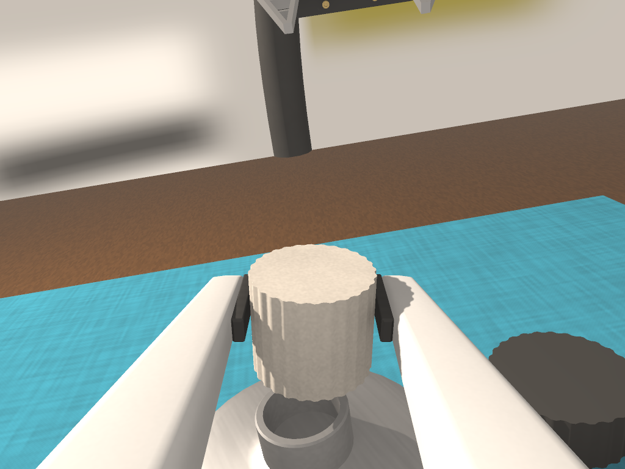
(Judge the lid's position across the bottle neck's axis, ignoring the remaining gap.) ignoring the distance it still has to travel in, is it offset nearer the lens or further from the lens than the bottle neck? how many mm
further from the lens, 4 mm
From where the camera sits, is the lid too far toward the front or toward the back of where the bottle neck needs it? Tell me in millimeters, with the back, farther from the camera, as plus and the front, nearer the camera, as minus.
+4 mm
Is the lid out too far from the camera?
Yes
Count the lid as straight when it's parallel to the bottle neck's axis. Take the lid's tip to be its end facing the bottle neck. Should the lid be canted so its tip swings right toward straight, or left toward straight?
Right
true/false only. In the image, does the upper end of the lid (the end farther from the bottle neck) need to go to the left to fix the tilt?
true
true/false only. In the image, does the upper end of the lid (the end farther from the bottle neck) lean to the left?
false
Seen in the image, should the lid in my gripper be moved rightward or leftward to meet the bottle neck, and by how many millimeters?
Leftward, 5 mm
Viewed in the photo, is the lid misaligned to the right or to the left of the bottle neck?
Right
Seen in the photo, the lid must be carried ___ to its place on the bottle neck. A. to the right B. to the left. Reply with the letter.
B
